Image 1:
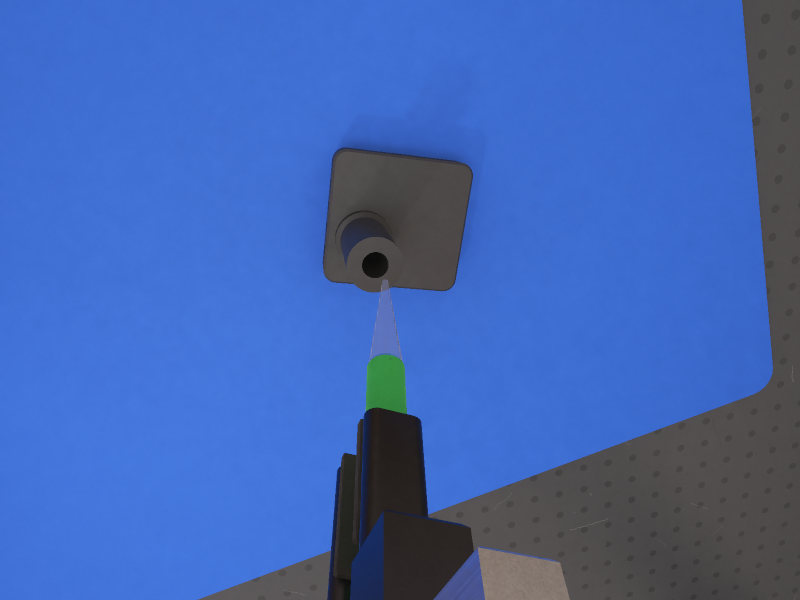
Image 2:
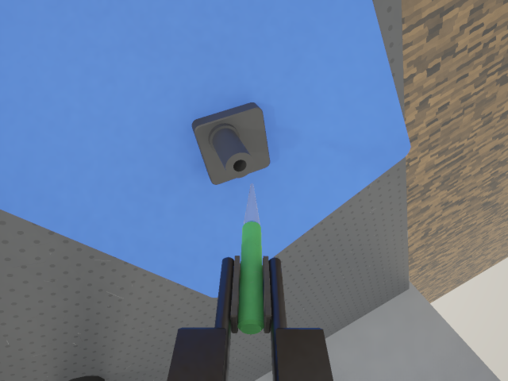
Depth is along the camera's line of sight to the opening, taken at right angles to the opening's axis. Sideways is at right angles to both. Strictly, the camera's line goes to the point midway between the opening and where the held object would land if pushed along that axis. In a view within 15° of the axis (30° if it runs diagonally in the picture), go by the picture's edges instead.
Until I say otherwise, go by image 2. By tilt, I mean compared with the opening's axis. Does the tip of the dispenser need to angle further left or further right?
Further left

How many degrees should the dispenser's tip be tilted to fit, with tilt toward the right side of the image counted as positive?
-17°

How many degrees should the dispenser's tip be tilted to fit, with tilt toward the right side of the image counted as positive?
-17°

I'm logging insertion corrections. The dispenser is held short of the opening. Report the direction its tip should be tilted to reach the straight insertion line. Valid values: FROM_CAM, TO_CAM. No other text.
TO_CAM
